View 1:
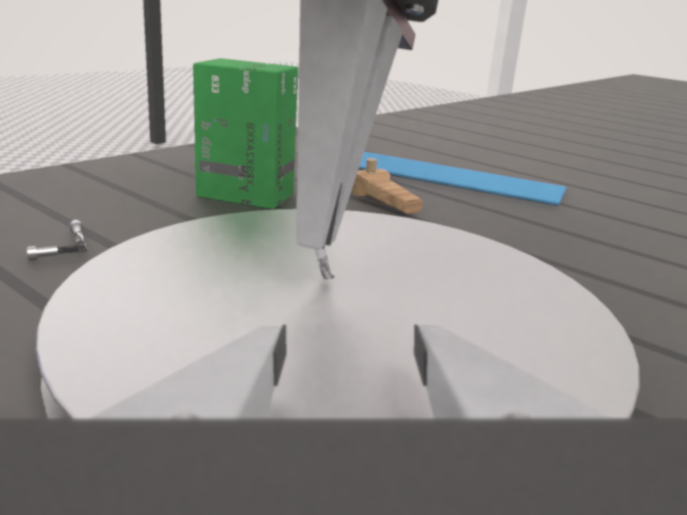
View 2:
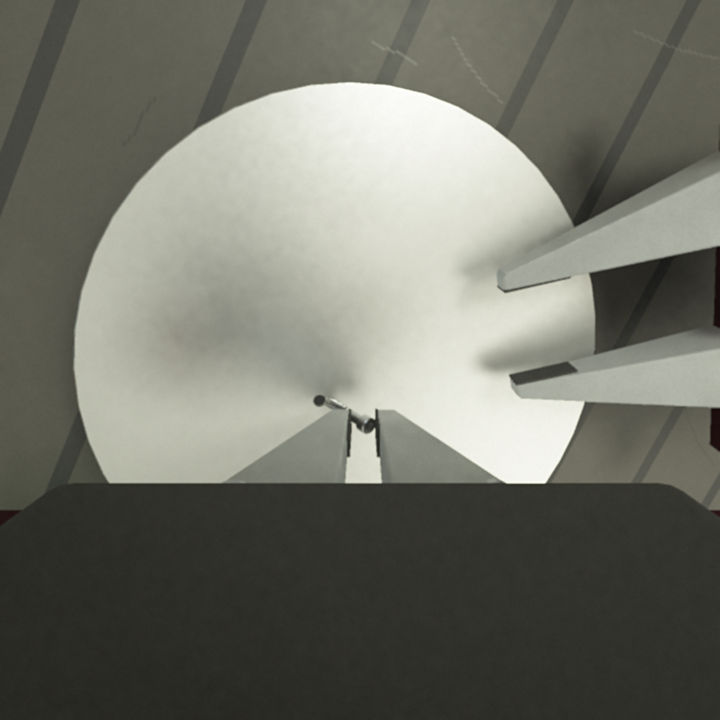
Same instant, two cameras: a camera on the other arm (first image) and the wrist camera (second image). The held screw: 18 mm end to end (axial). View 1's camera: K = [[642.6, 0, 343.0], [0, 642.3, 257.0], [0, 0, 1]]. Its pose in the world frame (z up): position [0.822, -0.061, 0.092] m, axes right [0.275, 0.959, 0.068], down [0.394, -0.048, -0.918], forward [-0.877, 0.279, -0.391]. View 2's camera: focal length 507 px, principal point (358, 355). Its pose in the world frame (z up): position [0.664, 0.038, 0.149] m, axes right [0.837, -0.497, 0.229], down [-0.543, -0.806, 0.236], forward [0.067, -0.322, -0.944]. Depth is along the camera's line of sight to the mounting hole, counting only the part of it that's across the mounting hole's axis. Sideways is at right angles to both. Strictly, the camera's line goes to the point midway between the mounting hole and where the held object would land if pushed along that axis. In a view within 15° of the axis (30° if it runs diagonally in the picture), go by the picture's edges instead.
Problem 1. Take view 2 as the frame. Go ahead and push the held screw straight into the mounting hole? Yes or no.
No. Tilt the held screw's back end 20° to the left and 17° nearer to the camera, pivoting on its tip. Move the held screw 2.2 mm to the left and 1.0 mm nearer to the camera. Then push it straight in.
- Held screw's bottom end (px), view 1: (326, 276)
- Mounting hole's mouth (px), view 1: (328, 276)
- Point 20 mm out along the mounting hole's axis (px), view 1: (333, 212)
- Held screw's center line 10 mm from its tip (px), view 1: (320, 252)
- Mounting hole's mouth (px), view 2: (319, 400)
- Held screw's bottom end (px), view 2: (328, 401)
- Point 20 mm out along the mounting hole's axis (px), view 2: (332, 426)
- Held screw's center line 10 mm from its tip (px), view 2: (350, 414)
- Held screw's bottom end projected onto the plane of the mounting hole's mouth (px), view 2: (327, 400)
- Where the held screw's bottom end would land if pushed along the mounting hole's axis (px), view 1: (326, 279)
